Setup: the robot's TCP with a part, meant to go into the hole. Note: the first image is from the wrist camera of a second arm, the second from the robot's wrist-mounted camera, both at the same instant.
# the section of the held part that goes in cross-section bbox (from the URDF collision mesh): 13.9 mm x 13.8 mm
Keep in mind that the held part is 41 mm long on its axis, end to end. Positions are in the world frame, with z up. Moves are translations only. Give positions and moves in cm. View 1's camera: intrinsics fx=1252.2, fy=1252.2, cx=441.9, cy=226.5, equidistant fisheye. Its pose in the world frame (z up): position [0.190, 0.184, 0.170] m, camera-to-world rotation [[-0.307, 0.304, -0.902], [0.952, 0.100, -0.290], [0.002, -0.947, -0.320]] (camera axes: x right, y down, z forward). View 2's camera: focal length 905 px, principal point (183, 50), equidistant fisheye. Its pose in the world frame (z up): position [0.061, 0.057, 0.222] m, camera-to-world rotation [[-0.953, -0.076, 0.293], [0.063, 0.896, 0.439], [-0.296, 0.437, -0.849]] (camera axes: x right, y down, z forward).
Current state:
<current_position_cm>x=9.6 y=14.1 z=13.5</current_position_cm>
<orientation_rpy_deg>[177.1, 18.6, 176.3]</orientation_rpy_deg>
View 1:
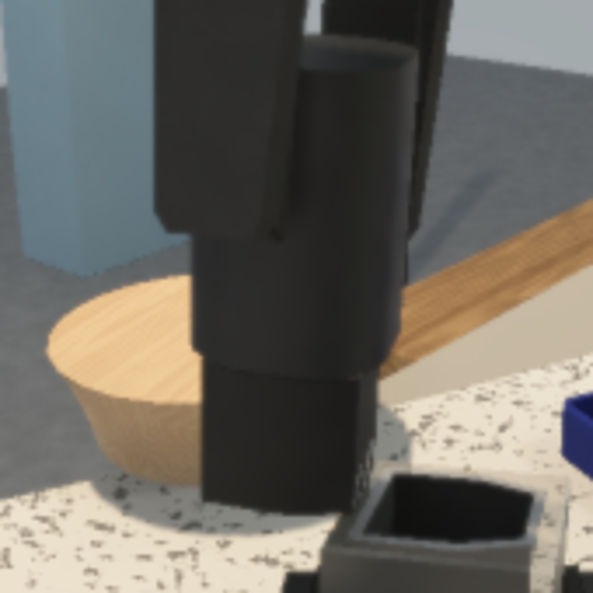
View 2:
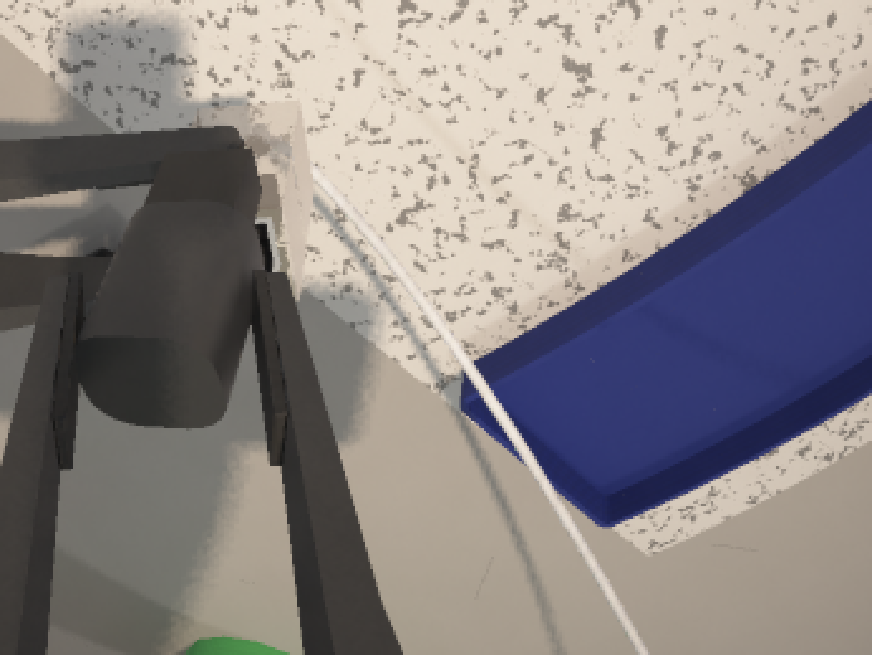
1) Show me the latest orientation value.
[177.1, 18.6, 176.3]
